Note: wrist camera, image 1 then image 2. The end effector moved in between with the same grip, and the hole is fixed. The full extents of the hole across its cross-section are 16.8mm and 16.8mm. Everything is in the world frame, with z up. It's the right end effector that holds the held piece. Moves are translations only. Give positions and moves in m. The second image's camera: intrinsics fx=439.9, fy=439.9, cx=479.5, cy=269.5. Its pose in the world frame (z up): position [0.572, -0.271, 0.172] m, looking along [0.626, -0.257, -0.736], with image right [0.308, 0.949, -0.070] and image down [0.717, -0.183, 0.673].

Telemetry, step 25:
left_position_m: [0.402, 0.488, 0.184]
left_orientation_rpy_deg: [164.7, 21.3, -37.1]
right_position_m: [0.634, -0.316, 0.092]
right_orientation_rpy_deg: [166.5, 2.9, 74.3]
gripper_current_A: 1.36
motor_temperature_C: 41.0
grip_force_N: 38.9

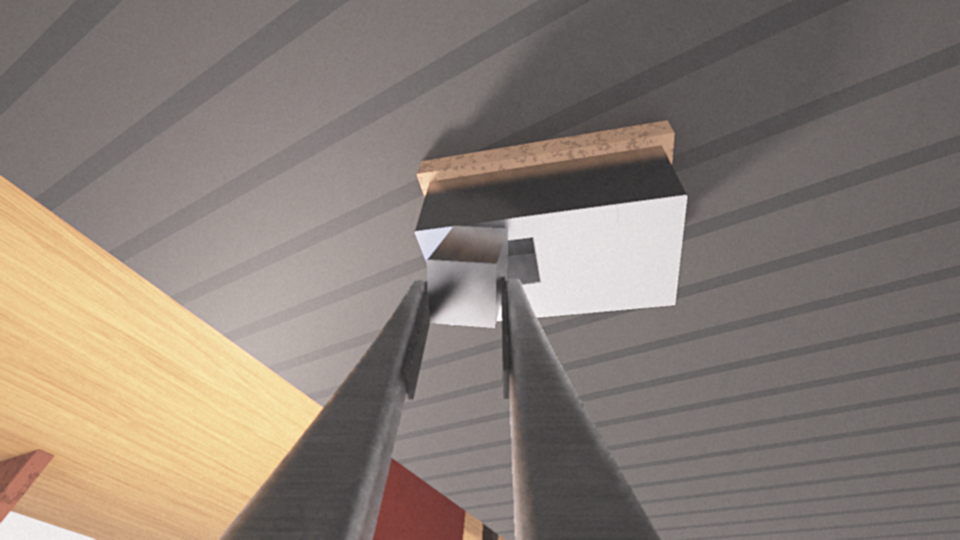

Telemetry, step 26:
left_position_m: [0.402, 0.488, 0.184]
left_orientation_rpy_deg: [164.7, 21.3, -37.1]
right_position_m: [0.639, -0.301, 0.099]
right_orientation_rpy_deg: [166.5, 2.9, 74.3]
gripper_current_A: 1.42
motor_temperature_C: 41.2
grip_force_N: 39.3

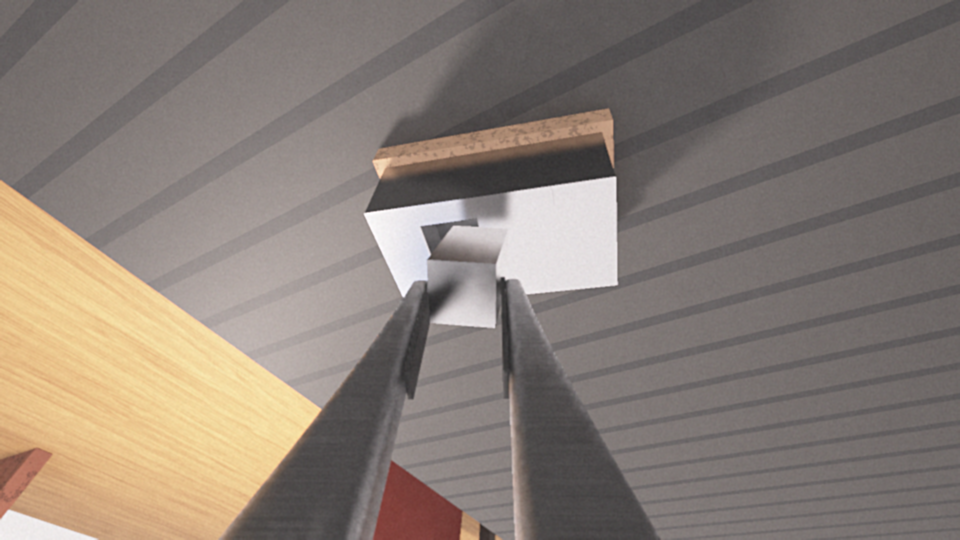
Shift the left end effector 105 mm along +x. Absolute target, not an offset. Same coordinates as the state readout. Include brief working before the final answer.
Now at [0.402, 0.488, 0.184]
Move by [0.105, 0.000, 0.000]
x: 0.402 + 0.105 = 0.507
y: 0.488 + 0.000 = 0.488
z: 0.184 + 0.000 = 0.184
Answer: [0.507, 0.488, 0.184]
